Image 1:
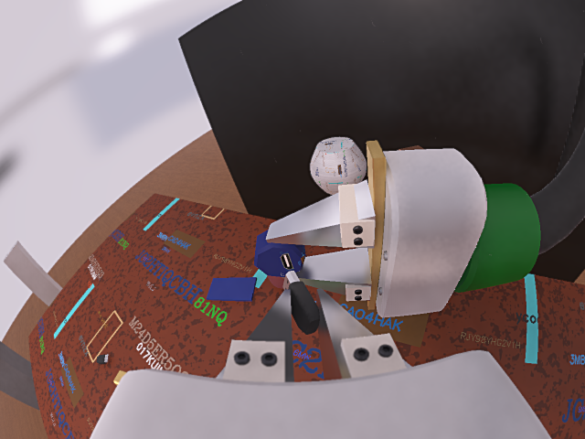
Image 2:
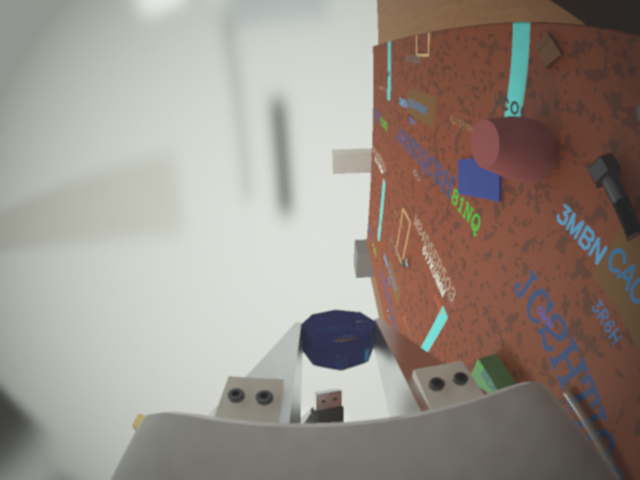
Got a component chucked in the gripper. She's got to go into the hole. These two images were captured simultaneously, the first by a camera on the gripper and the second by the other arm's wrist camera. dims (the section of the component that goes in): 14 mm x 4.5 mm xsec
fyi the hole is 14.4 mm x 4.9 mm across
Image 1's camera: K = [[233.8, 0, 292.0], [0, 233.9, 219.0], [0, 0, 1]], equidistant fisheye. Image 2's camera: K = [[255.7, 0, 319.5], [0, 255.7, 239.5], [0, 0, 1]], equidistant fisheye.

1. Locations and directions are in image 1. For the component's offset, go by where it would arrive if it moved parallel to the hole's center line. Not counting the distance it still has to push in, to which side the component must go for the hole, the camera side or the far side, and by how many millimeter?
To the far side, 6 mm.
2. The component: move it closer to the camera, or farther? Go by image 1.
Farther
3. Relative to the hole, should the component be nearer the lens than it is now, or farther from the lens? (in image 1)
Farther
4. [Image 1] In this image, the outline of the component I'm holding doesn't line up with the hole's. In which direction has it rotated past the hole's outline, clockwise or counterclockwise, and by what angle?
Clockwise, 25°.
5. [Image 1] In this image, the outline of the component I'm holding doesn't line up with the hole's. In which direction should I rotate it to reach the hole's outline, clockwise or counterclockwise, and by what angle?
Counterclockwise, 25°.
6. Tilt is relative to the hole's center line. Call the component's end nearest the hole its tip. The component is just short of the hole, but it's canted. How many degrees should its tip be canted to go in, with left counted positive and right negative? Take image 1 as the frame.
-20°
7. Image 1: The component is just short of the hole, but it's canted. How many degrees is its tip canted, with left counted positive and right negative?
+20°
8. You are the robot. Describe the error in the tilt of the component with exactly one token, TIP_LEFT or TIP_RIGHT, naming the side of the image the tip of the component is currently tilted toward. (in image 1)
TIP_LEFT
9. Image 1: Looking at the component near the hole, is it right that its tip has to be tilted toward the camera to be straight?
Yes
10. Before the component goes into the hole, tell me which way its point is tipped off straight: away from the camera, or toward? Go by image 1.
Away
